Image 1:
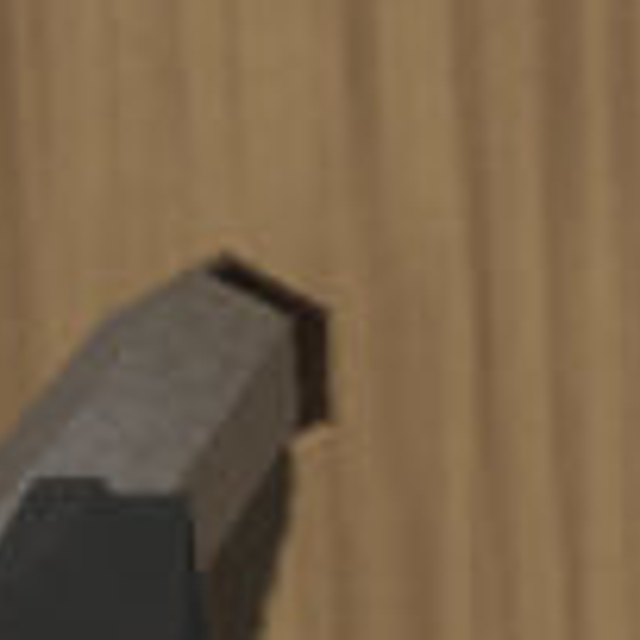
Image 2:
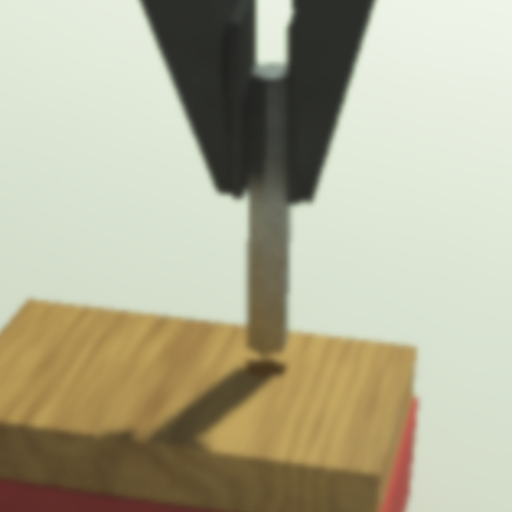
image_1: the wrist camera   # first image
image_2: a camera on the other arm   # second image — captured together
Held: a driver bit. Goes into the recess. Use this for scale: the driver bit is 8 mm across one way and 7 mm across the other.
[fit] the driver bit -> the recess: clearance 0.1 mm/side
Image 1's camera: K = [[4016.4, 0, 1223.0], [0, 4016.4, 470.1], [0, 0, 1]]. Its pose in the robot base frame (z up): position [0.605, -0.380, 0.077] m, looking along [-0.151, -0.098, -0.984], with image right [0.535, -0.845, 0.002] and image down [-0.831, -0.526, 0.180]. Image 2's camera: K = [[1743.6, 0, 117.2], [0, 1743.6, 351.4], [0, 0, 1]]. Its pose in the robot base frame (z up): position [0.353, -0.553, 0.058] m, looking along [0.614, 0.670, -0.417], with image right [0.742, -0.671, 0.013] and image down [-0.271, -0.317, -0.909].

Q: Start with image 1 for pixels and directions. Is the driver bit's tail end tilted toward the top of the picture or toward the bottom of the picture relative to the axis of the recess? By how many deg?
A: down, 10°
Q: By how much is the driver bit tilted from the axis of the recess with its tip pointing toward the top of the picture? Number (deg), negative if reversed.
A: 10
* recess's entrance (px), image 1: (229, 371)
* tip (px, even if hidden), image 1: (204, 365)
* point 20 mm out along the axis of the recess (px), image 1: (85, 465)
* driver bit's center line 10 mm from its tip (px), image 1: (138, 457)
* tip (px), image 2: (266, 345)
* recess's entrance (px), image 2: (264, 367)
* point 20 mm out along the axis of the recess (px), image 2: (269, 264)
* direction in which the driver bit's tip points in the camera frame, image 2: [0.03, 0.83, 0.56]
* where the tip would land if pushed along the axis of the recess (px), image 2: (265, 365)
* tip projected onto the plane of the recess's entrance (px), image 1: (229, 349)
